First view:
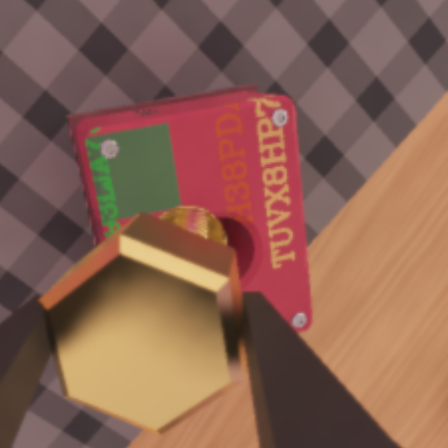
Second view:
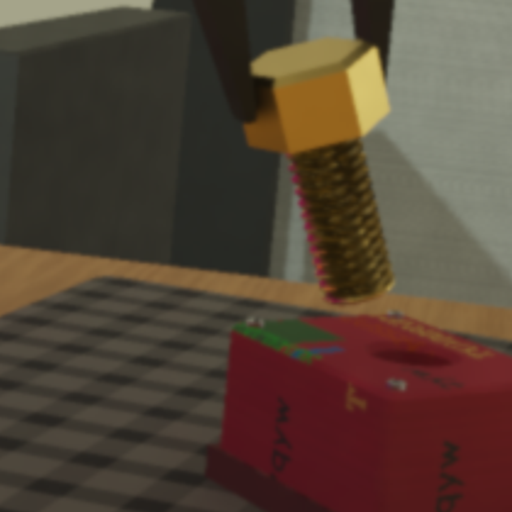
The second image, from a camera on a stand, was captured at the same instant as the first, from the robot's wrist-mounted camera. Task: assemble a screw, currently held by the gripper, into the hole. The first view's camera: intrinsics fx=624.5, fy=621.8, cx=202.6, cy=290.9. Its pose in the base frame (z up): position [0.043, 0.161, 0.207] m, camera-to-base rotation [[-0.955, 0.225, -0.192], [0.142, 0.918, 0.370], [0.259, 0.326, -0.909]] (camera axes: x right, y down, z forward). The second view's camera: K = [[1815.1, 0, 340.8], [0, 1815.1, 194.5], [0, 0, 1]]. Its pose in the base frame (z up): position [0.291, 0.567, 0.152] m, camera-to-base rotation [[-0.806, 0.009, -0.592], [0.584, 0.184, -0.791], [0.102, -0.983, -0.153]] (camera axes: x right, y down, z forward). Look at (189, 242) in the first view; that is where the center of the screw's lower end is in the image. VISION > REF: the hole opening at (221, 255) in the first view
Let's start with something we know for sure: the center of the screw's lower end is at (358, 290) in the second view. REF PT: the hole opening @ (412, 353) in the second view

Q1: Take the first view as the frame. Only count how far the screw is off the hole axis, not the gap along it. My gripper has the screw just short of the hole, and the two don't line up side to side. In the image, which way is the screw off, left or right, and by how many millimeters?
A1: Left, 13.0 mm
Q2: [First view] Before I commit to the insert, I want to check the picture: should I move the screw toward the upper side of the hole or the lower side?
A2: Move it toward the lower side in the picture.
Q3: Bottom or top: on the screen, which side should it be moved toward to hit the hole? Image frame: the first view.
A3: bottom
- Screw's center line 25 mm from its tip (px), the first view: (174, 272)
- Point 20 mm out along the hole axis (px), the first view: (243, 276)
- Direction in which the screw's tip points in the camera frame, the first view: [0.11, -0.34, 0.93]
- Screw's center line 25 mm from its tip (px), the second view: (336, 199)
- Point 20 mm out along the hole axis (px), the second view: (421, 277)
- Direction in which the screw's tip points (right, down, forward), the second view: [0.22, 0.92, 0.32]
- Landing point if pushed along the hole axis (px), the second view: (352, 345)
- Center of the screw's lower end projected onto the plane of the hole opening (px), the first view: (176, 228)
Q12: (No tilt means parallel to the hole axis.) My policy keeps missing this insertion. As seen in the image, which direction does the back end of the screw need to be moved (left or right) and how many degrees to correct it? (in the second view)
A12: Right, 18.0 degrees
